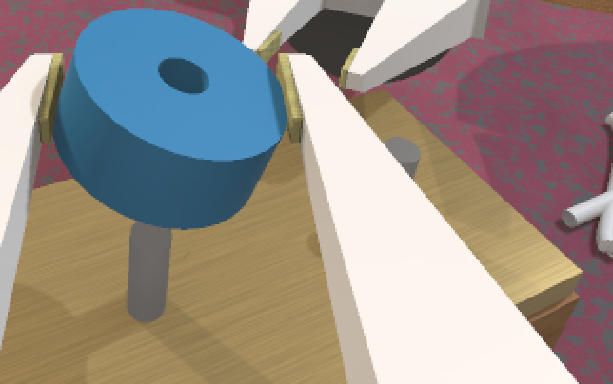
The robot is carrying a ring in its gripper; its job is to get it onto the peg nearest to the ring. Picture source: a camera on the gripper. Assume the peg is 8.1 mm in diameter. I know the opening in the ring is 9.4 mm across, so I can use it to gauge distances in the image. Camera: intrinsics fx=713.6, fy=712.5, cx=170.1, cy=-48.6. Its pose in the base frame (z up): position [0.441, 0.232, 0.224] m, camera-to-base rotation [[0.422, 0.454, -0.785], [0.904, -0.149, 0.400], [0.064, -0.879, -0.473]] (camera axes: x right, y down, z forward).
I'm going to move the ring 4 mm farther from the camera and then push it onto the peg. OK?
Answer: No. That move goes the wrong way. Tilt the ring's tail end 14° left, pivoting on its lower end. Shift the ring 4 mm closer to the camera. Then guide it straight on.
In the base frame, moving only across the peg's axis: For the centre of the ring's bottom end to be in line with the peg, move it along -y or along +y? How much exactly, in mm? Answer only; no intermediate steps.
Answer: 1 mm -y
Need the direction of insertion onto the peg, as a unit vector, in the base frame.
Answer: [0.00, 0.00, -1.00]
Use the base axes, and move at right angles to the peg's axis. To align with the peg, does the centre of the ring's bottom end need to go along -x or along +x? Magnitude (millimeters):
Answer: 4 mm +x
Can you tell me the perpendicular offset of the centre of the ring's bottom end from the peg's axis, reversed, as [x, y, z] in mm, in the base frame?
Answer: [3.5, -1.4, 0.0]
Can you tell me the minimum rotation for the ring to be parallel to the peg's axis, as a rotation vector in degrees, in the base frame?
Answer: [13, -6, 0]
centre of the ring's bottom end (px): (156, 141)
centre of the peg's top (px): (151, 234)
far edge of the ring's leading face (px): (160, 76)
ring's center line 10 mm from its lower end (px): (173, 101)
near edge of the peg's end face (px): (149, 251)
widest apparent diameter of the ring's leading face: 213 px
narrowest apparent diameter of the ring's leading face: 144 px
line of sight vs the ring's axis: 49°
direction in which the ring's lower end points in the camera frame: [-0.31, 0.84, 0.45]
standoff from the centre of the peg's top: 20 mm
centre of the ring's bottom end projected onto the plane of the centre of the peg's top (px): (150, 218)
